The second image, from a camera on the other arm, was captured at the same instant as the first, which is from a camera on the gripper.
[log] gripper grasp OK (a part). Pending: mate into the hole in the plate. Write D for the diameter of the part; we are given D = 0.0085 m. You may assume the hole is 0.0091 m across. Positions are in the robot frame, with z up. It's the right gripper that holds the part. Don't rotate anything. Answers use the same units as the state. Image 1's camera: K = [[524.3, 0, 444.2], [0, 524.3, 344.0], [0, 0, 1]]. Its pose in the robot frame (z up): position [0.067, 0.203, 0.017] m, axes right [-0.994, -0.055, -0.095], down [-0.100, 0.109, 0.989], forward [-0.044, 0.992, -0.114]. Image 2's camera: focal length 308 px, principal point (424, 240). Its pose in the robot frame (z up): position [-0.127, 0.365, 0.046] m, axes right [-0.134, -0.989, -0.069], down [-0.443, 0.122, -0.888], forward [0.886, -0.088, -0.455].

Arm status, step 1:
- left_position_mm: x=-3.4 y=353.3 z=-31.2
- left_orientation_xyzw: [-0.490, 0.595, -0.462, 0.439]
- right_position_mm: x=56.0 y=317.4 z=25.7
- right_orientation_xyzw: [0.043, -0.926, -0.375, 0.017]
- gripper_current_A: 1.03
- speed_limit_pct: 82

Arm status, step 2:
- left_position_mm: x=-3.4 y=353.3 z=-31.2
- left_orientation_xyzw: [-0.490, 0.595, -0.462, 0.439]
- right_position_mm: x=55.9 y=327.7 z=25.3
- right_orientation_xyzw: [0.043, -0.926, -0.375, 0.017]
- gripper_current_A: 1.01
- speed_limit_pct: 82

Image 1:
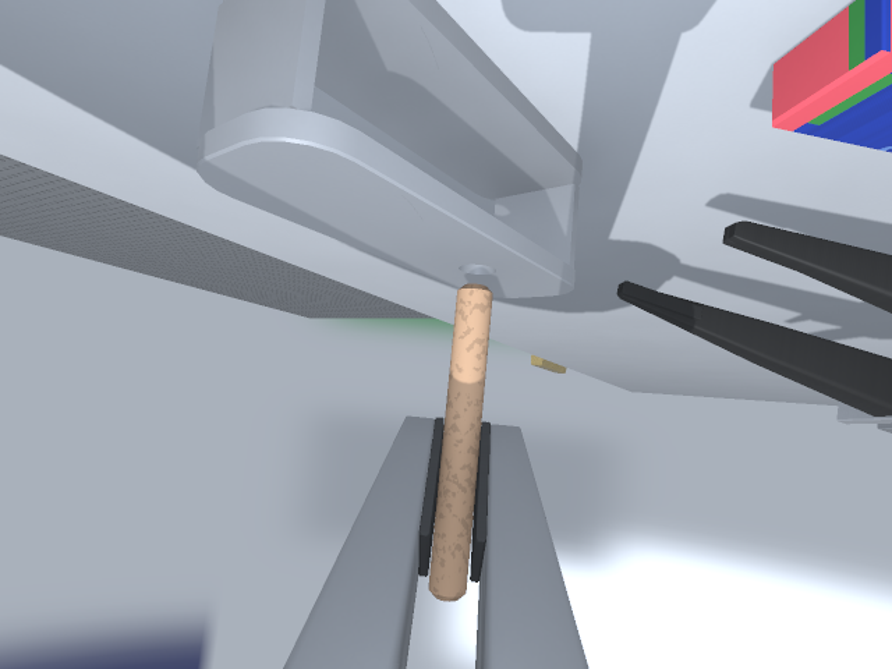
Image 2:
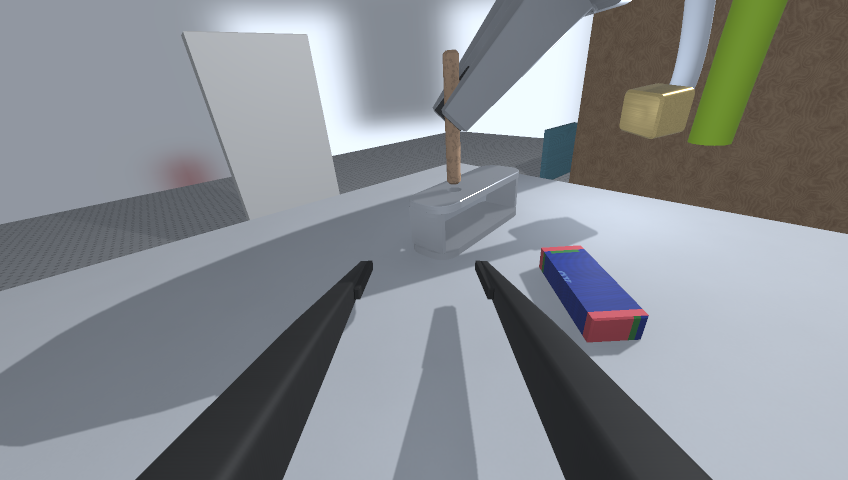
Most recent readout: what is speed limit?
82%
